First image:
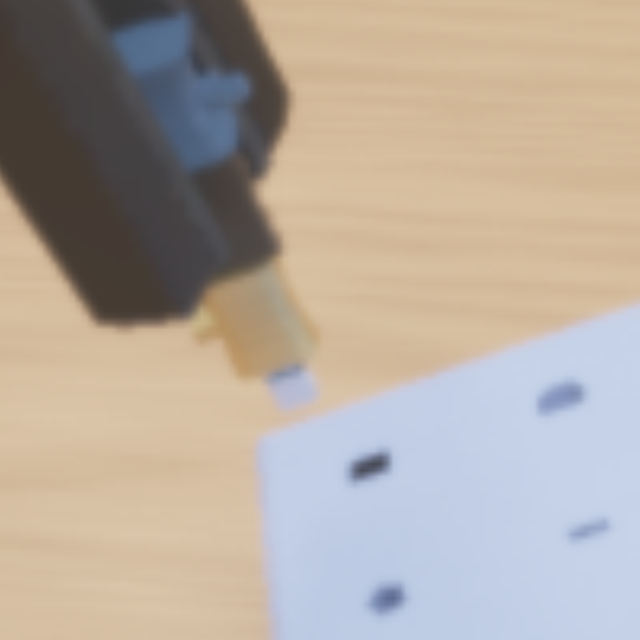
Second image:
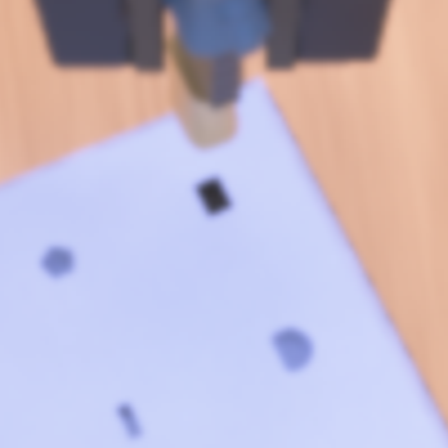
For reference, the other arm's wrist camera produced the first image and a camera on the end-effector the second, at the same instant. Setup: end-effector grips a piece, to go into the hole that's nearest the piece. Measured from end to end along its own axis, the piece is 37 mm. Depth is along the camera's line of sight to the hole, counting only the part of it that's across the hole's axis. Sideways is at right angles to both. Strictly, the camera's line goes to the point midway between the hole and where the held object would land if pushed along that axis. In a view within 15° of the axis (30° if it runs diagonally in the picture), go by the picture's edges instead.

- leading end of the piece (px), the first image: (298, 397)
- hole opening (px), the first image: (369, 466)
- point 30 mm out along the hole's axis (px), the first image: (236, 210)
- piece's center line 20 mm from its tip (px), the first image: (209, 218)
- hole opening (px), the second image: (213, 196)
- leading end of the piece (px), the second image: (202, 133)
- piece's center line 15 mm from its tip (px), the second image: (206, 63)
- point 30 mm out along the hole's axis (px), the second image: (213, 60)
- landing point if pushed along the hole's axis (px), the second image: (202, 173)
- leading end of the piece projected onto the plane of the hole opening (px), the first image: (340, 476)
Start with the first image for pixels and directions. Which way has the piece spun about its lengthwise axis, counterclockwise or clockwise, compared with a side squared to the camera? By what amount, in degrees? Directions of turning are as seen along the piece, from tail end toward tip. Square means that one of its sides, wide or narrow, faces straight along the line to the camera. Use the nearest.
Unclear from this view: probably between 30° clockwise and 26° counterclockwise. I'd look again from closer, or from another side.
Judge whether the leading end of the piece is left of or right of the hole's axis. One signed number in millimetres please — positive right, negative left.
-3
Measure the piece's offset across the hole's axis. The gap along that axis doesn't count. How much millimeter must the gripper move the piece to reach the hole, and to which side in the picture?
3 mm to the right
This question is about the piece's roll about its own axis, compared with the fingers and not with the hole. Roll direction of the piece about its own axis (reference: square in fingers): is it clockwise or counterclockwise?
counterclockwise
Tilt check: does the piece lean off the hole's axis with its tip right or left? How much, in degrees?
1° left
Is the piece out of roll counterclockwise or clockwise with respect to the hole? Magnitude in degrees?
Hard to tell from this view: somewhere between 25° clockwise and 5° counterclockwise. I'd look again from closer, or from another side.
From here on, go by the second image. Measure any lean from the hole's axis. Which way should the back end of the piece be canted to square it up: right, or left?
It should be canted left.
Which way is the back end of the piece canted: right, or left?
It's canted right.
